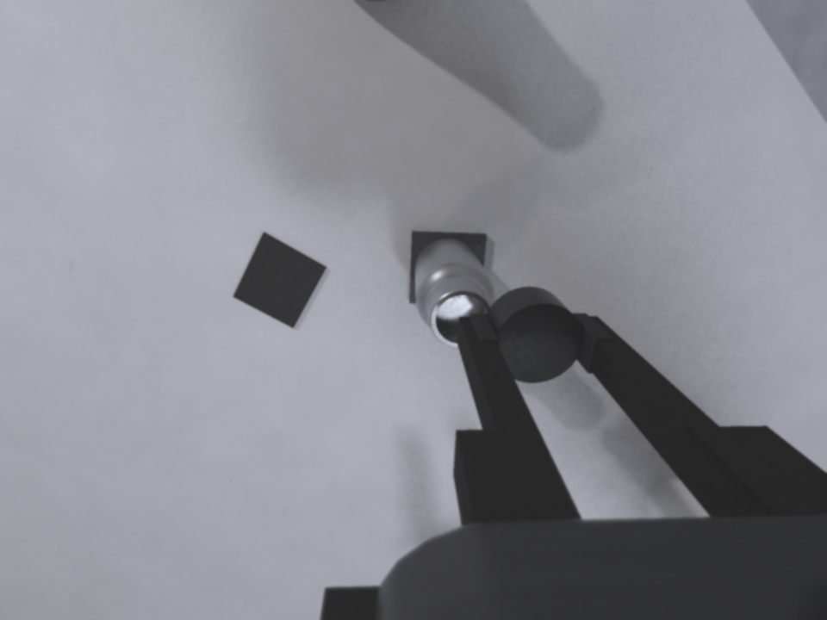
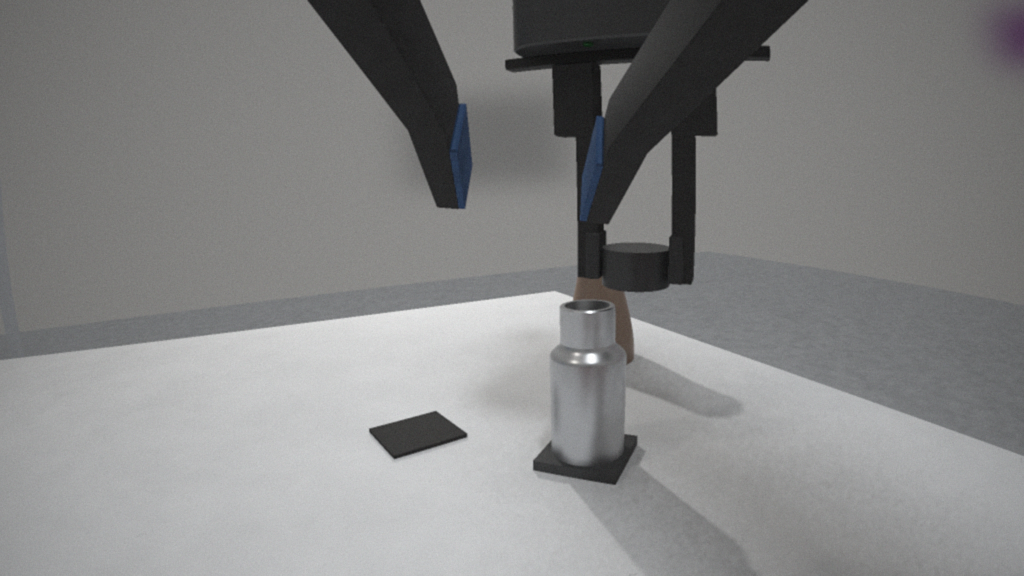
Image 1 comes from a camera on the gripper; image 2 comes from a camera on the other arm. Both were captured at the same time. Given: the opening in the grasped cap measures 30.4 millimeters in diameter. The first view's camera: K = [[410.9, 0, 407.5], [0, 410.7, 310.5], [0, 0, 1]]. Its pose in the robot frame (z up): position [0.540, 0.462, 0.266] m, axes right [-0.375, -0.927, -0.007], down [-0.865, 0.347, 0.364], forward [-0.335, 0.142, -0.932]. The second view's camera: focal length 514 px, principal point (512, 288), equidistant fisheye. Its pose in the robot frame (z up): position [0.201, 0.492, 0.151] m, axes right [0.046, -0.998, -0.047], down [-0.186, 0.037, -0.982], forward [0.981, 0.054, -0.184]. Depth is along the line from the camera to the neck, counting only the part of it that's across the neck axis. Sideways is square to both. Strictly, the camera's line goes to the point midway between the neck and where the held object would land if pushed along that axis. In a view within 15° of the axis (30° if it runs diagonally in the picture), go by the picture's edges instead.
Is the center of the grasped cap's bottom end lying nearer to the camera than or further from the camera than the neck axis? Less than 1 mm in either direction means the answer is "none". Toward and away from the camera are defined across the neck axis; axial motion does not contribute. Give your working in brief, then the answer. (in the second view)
The second view: leading end at (636, 284), neck at (587, 305)
The first view: leading end at (524, 324), neck at (461, 320)
Let g be the gap along the axis, d the offset away from the second view's camera, and s the offset to the right in the second view
s ≈ 25.5 mm
In the second view it looks 10.2 mm out along the axis: 0.98 g + 0.22 d - 0.01 s = 10.2
In the first view it looks 9.2 mm out along the axis: 0.4 g - 0.91 d + 0.06 s = 9.2
Solving: g = 11.4 mm, d = -3.4 mm
Answer: nearer
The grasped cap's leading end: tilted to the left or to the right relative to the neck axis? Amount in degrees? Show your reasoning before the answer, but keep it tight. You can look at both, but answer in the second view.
Leading end at (636, 284)
10 mm back along its center line: (636, 265)
If it were straight, that would be at (635, 265)
The difference has a component of 0.5 px to the right
At about 1.95 px/mm, that's 0.5 / 1.95 = 0.3 mm
Its rear end leans asin(0.3 / 10) = 2° that way, so its leading end points to the left
Answer: 2 deg left
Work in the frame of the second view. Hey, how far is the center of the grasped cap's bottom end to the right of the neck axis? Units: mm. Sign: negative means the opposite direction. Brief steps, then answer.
Leading end at (636, 284), neck at (587, 305)
Gap along the axis ≈ 11.4 mm
Pushed straight on, it lands at (636, 306)
Its miss has a component of 48.8 px to the right
Scale that way ≈ 1.91 px/mm
Offset = 48.8 / 1.91 = 25.5 mm
Answer: 25.5
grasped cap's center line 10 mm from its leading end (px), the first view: (531, 334)
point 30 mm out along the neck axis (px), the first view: (470, 349)
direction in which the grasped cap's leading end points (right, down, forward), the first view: [-0.03, -0.39, 0.92]
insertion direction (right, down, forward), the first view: [0.01, -0.36, 0.93]
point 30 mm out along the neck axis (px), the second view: (586, 248)
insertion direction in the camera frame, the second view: [0.05, 0.98, 0.18]
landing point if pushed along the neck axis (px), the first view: (517, 314)
